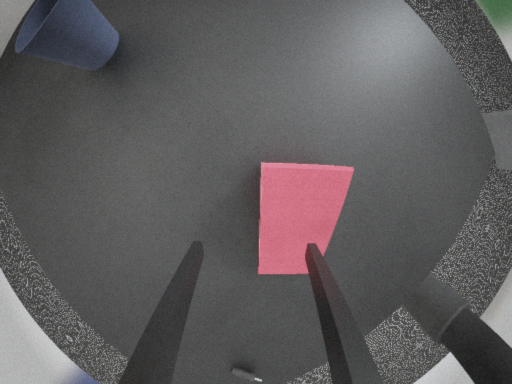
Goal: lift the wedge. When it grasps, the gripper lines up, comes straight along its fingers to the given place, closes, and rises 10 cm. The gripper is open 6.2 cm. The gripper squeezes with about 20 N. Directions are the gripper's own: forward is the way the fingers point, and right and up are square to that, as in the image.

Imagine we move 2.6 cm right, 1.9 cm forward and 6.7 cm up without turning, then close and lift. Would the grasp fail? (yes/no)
yes

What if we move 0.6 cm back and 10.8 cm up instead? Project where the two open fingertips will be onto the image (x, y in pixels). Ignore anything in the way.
[185, 43] and [330, 46]

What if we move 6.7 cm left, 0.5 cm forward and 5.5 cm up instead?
[98, 159] and [186, 154]
